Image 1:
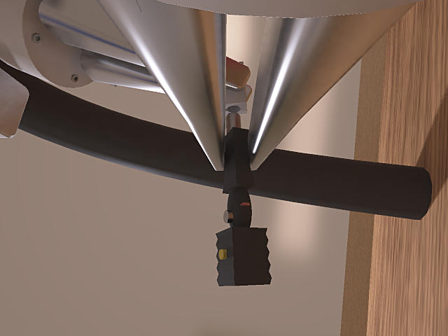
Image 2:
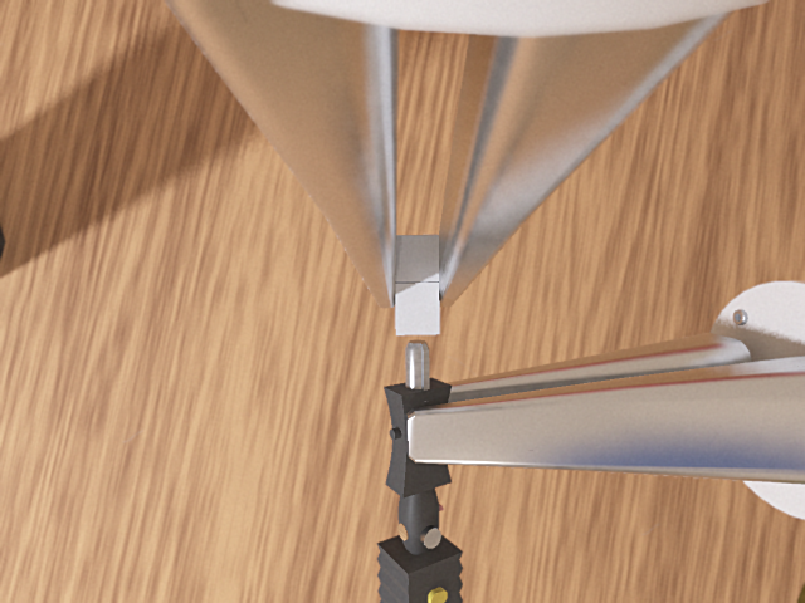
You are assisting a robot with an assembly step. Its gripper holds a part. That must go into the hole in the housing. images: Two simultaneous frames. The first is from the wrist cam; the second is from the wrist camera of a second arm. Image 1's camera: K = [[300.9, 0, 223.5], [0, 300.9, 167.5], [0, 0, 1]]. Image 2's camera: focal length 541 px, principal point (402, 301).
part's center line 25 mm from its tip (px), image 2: (418, 436)
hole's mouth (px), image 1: (233, 109)
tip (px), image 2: (417, 341)
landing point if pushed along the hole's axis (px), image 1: (233, 109)
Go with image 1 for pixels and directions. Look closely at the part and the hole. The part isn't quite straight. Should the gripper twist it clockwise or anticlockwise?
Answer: anticlockwise
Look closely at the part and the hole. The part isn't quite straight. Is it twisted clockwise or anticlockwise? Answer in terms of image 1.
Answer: clockwise
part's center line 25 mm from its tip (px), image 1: (236, 162)
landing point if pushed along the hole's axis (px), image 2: (417, 330)
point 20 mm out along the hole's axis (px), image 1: (235, 146)
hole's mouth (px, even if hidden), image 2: (416, 330)
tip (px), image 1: (234, 114)
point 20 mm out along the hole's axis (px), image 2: (417, 406)
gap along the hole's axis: 3.0 mm
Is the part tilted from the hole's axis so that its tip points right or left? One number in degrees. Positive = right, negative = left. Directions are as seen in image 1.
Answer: -1
